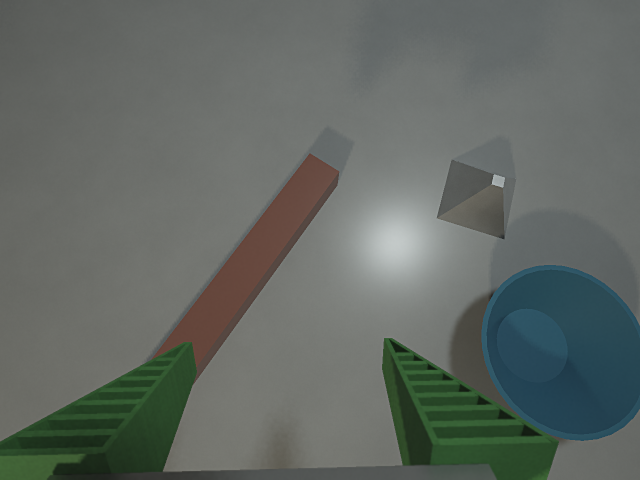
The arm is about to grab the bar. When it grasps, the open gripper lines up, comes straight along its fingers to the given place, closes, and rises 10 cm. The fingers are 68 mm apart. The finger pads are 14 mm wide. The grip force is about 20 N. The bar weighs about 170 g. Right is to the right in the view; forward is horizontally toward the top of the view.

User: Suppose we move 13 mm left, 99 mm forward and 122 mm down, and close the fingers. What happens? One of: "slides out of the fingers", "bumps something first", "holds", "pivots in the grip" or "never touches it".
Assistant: pivots in the grip

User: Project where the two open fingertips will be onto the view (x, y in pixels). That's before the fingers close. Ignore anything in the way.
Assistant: (244, 211) and (330, 210)

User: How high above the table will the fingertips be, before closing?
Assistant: 19 mm

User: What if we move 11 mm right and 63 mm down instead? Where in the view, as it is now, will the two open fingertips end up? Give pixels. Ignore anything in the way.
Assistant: (256, 347) and (380, 345)

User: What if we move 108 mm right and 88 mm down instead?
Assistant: (419, 345) and (528, 343)

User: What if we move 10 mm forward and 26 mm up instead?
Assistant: (166, 329) and (398, 324)

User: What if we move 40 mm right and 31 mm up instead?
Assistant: (301, 366) and (549, 361)

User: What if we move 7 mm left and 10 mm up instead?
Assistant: (163, 359) and (369, 355)

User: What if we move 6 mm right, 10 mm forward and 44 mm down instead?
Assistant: (240, 328) and (377, 325)
